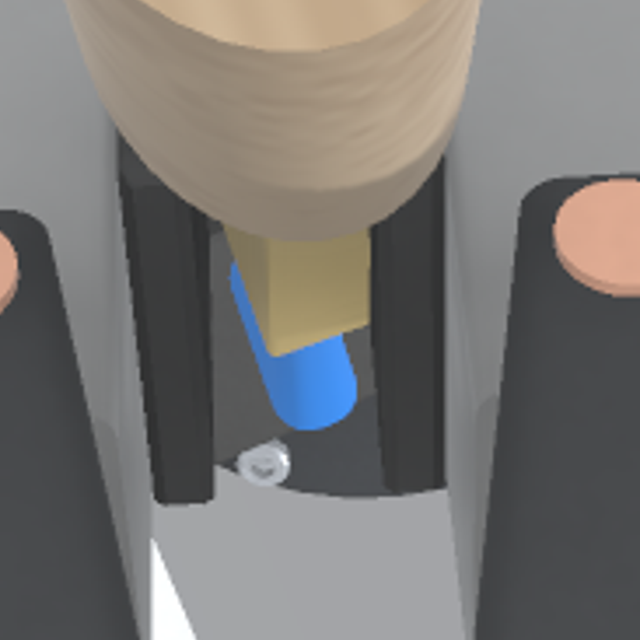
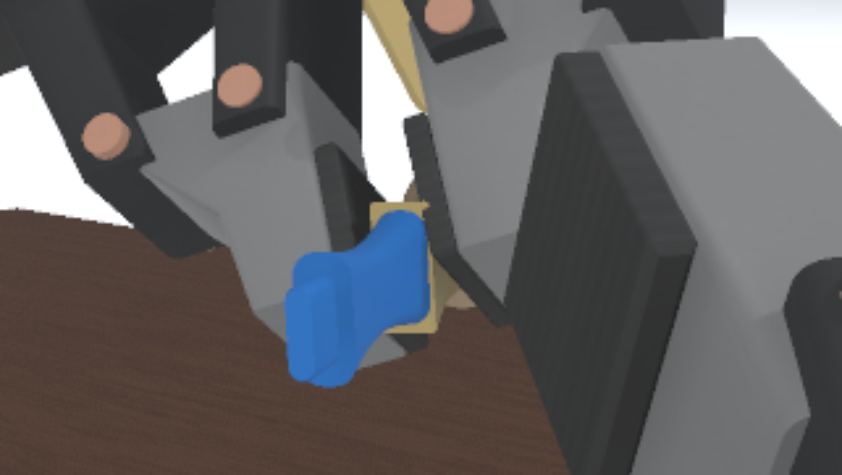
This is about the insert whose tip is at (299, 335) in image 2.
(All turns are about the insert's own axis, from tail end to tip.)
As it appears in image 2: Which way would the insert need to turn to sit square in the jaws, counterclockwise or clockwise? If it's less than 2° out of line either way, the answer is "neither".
Counterclockwise

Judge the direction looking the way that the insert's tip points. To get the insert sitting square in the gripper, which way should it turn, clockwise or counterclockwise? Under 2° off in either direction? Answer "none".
Clockwise
